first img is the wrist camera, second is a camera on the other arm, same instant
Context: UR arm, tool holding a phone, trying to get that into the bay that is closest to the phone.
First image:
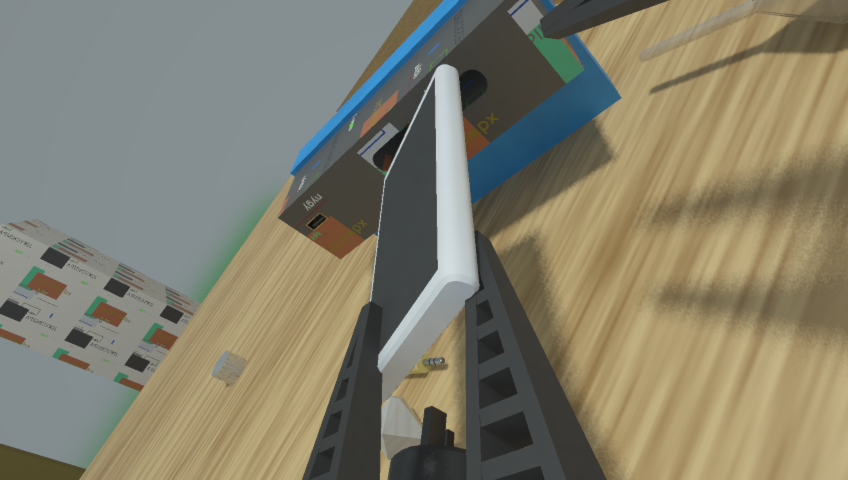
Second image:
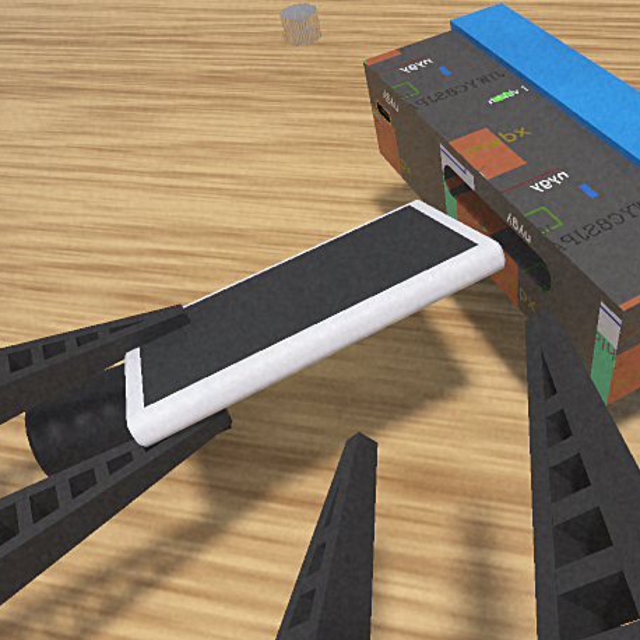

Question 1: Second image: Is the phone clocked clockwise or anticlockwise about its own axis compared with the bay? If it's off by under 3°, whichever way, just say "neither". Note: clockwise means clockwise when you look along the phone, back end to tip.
Anticlockwise

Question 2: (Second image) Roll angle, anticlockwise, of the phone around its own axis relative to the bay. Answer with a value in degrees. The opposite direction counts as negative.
+21

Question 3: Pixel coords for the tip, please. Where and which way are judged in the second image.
(458,229)

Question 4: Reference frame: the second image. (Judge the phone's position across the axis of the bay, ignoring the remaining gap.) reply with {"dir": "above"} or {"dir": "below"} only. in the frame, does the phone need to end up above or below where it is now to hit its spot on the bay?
{"dir": "below"}

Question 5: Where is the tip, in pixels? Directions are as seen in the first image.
(418,131)

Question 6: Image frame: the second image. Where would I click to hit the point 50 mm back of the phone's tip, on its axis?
(316,296)

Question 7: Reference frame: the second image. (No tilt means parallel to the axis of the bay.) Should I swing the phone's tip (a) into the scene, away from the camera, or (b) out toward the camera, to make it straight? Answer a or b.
a

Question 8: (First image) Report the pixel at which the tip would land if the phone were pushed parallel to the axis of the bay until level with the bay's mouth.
(419,116)

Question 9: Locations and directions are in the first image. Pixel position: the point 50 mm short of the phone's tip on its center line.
(415,207)

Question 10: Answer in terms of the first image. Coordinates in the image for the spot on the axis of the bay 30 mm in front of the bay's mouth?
(423,161)

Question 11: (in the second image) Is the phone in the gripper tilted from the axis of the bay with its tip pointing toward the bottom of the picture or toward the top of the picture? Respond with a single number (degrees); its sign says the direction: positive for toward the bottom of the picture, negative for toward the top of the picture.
-2

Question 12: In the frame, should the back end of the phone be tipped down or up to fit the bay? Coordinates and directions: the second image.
up

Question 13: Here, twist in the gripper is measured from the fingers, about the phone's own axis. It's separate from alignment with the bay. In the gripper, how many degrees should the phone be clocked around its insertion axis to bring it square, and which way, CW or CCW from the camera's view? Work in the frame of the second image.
21° CW

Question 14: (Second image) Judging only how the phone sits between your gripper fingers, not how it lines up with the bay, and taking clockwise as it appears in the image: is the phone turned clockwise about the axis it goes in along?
No

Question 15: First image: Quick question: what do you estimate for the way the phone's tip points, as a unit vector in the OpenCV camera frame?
[0.01, -0.70, 0.72]

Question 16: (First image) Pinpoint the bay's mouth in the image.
(426,125)

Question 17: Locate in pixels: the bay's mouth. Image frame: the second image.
(492,224)

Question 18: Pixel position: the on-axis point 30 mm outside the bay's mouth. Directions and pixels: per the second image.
(413,259)

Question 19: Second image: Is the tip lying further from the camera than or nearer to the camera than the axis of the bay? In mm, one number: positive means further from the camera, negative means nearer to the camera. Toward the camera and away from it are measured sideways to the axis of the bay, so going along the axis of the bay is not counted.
-4.4

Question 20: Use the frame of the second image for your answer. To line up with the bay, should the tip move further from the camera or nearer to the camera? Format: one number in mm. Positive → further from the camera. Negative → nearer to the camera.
+4.4

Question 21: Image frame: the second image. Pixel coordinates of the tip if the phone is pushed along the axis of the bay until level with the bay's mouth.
(493,213)

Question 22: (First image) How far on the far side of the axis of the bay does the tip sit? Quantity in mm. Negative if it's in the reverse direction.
-4.2

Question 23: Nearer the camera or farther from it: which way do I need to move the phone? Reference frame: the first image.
Farther from it.
